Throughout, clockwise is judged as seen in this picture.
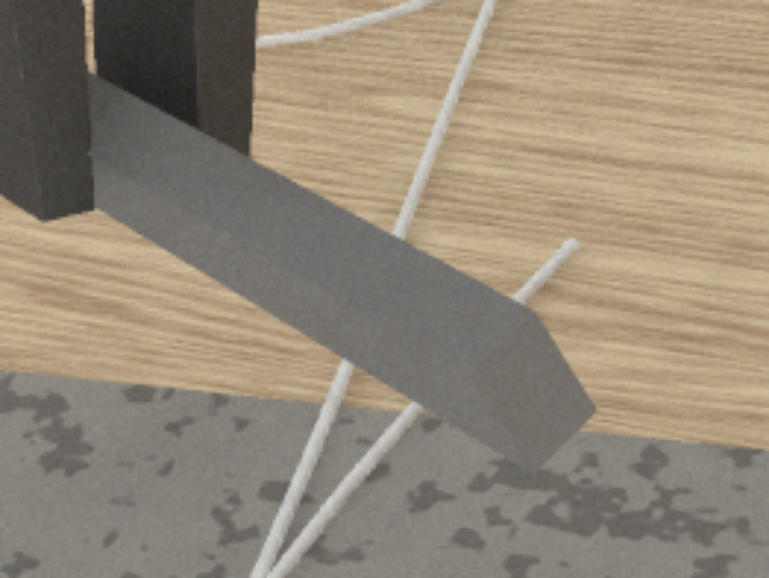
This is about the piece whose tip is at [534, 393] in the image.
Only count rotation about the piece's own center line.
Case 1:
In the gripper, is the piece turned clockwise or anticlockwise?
anticlockwise
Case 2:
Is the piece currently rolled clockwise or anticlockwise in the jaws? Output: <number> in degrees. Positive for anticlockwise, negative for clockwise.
31
